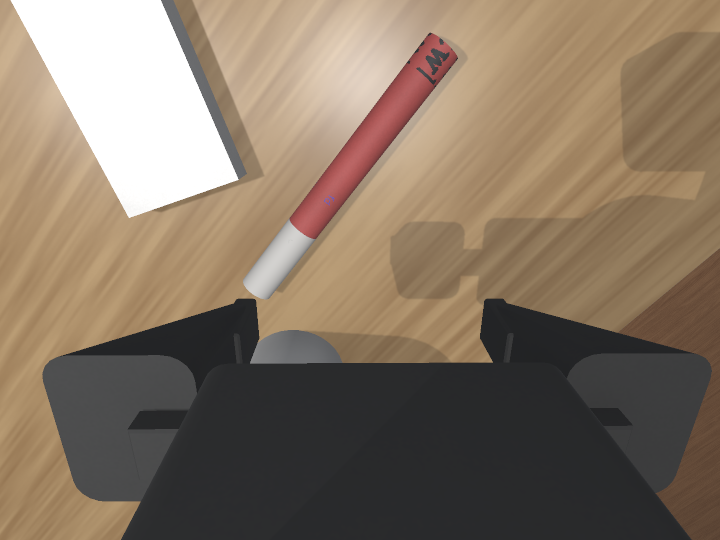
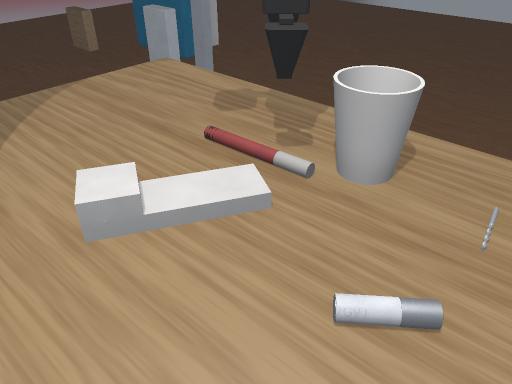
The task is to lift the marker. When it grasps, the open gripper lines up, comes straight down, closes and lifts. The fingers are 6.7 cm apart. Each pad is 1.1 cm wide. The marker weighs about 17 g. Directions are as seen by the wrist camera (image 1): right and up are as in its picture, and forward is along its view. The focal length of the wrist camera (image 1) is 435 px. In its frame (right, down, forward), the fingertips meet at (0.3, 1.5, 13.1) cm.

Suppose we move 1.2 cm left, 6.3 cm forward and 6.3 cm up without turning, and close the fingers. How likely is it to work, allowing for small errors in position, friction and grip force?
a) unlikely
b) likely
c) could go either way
a
